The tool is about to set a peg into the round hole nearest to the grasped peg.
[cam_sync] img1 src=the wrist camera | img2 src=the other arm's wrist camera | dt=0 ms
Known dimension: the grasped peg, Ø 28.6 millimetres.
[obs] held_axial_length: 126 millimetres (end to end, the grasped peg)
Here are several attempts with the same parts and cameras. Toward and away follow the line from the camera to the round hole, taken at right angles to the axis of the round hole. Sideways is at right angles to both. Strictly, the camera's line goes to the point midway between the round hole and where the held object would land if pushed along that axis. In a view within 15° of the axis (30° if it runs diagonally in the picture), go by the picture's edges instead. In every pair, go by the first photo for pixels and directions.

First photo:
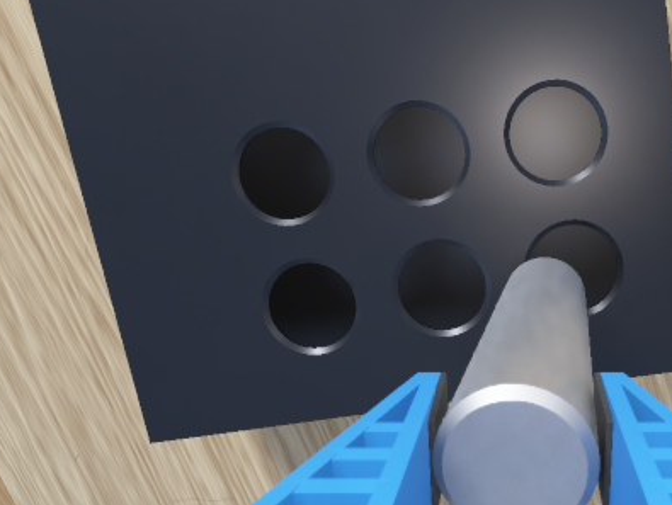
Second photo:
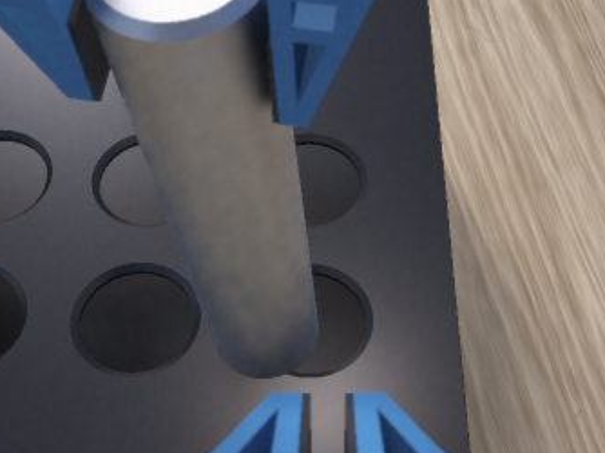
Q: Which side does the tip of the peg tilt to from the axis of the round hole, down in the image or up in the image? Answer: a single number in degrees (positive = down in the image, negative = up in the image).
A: -1

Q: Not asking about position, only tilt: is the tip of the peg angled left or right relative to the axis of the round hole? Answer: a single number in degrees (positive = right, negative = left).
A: 4

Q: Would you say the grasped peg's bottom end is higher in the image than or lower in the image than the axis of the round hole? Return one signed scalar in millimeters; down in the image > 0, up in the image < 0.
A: 8.6

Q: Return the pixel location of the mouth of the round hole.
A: [573, 269]

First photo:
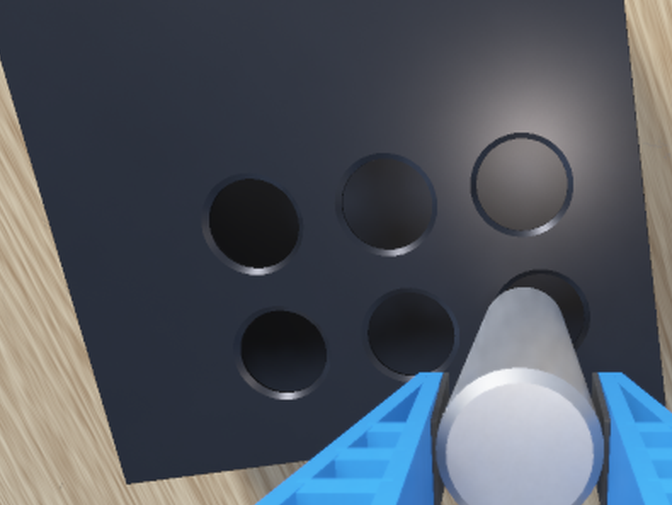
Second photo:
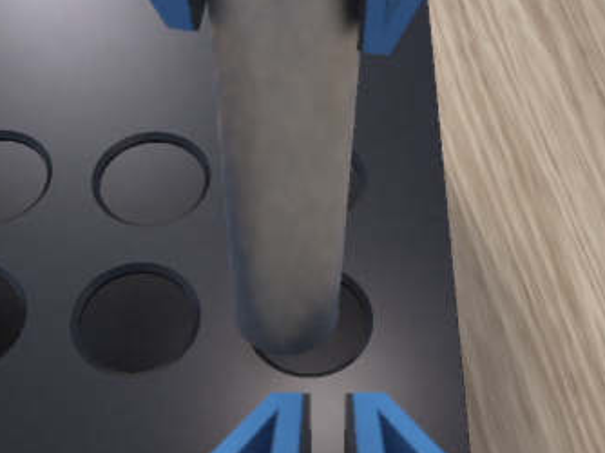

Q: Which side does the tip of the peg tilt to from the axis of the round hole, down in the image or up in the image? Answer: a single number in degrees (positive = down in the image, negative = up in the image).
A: 6

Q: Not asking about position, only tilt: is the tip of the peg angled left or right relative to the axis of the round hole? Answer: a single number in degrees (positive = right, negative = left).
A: 0

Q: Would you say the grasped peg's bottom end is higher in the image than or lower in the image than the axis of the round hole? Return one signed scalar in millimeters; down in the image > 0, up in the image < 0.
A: 1.9

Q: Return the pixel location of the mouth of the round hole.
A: [540, 317]

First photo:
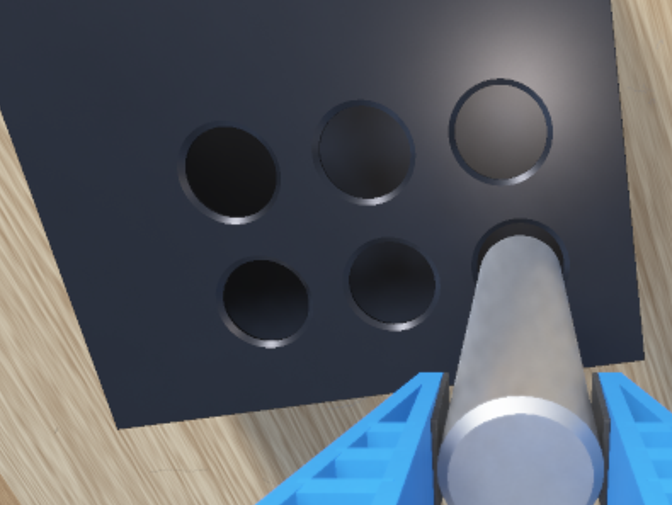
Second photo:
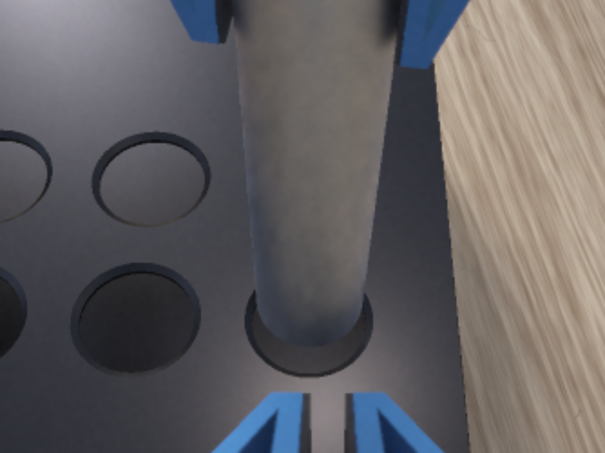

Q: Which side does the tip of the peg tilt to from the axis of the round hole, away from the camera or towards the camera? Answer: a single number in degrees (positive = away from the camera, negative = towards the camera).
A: 0

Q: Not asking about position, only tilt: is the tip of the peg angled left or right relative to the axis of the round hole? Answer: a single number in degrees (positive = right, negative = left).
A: 0

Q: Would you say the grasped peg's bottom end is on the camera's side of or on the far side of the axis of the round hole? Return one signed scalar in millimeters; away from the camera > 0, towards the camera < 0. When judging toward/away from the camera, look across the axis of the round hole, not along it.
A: 0.0

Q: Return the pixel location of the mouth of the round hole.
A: [520, 266]

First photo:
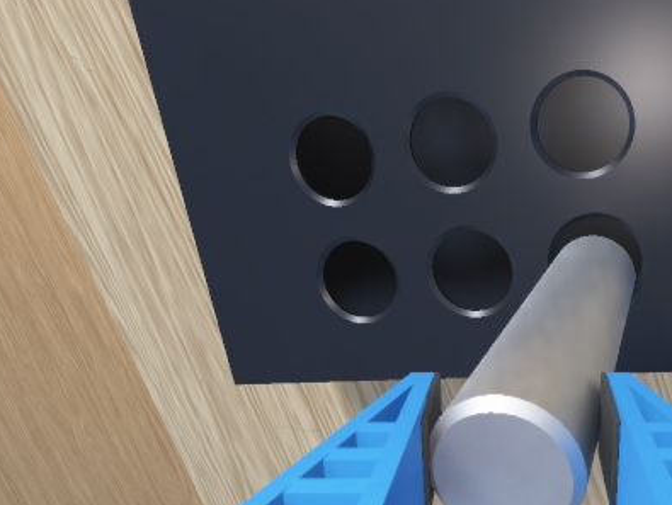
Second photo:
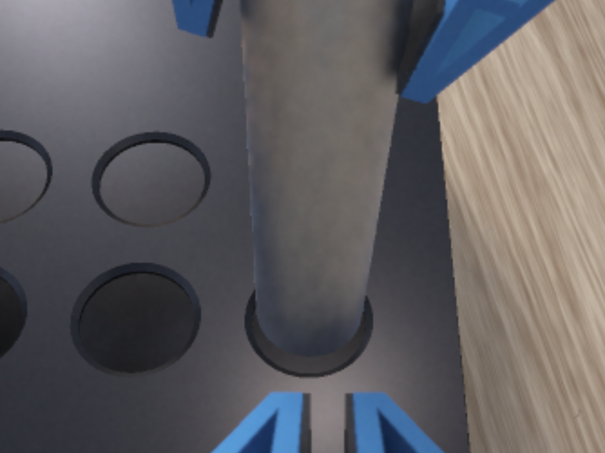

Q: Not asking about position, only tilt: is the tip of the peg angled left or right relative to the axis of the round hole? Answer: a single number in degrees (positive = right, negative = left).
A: -1

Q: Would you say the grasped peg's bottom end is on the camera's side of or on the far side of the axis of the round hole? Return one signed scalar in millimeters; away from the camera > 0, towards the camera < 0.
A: 1.9

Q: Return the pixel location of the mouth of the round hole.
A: [596, 262]

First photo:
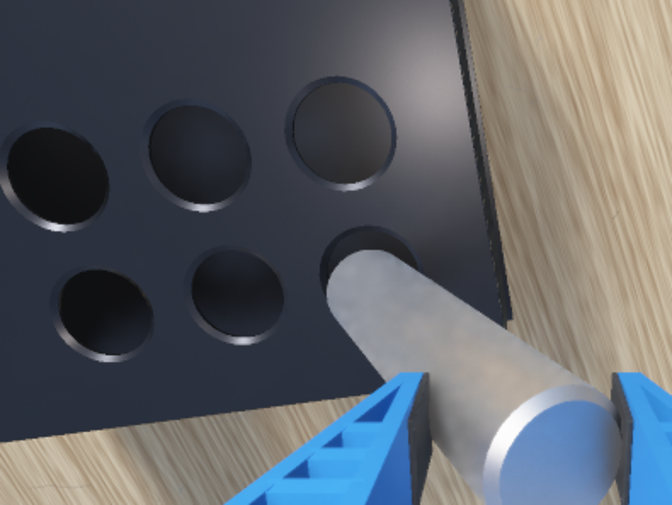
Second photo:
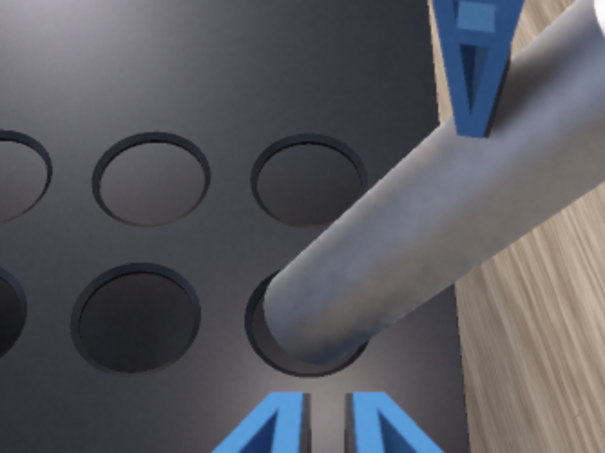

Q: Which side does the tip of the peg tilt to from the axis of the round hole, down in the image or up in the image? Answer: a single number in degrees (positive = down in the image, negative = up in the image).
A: 1

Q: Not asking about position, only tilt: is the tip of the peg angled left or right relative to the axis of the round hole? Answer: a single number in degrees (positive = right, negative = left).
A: -28

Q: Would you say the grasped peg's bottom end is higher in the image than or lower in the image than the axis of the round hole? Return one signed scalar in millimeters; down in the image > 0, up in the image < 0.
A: 2.8

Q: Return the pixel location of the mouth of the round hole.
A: [372, 277]

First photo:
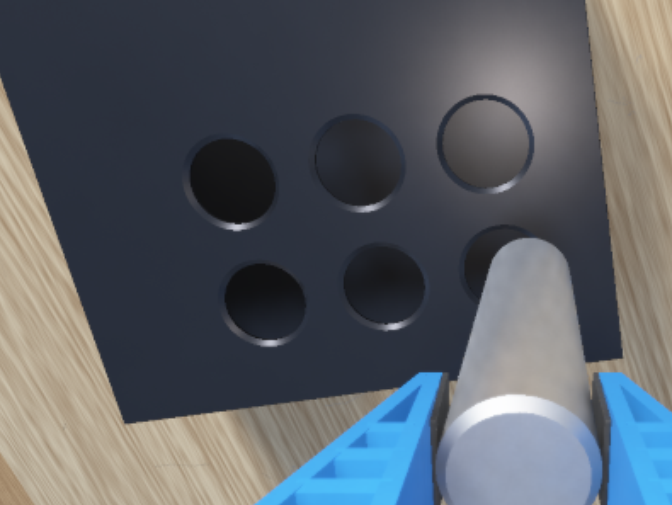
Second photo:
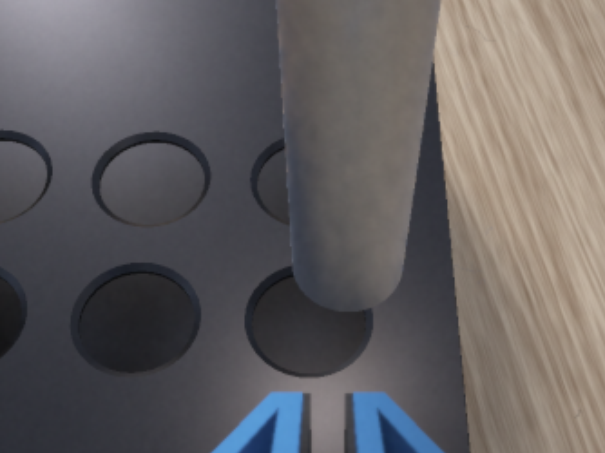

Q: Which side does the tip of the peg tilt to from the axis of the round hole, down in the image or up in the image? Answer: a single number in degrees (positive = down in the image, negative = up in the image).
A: 0

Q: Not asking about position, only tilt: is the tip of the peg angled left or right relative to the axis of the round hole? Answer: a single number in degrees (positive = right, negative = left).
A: 2

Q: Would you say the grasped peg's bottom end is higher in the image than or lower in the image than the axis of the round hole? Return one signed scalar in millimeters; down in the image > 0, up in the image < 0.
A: -4.2

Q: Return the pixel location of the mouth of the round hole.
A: [505, 270]
